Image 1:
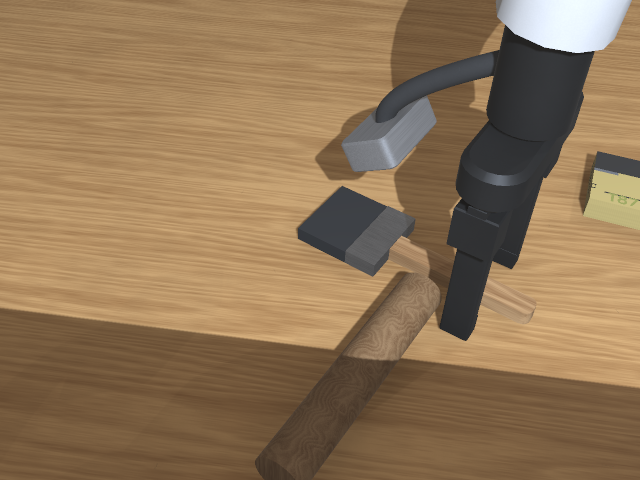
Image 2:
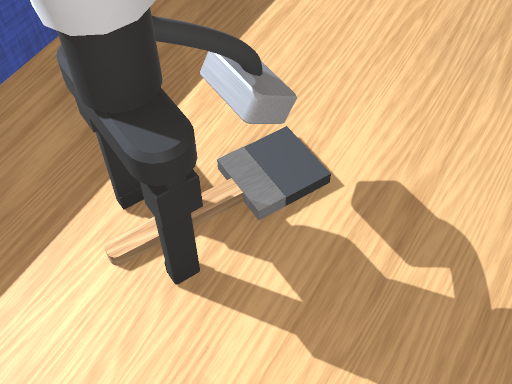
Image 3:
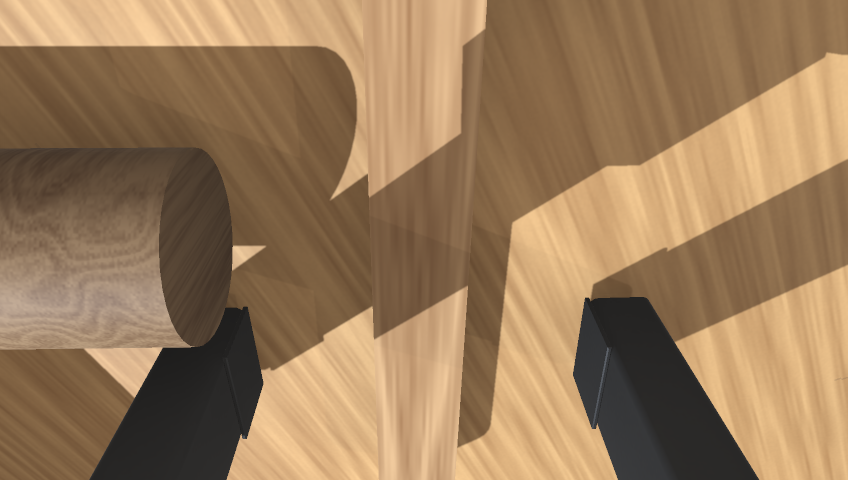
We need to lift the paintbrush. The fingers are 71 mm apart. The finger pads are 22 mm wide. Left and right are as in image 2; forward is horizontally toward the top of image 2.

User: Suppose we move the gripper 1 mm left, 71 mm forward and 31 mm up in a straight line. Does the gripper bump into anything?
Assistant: Yes
